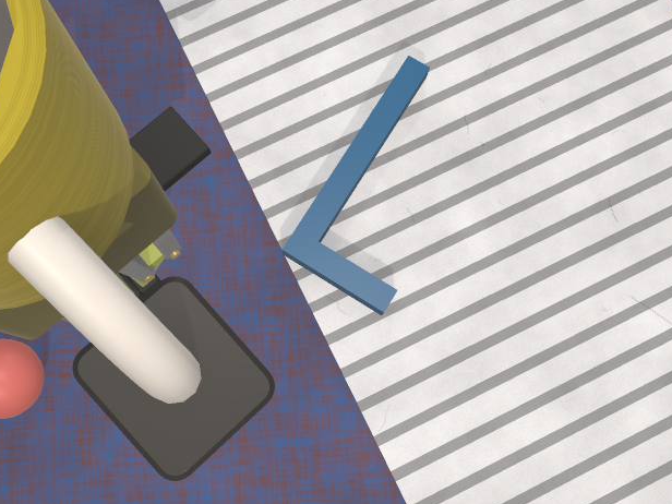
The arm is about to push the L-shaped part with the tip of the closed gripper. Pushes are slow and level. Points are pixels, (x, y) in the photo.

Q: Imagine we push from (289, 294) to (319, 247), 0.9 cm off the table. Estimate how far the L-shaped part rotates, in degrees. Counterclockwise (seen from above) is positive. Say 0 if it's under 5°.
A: 0
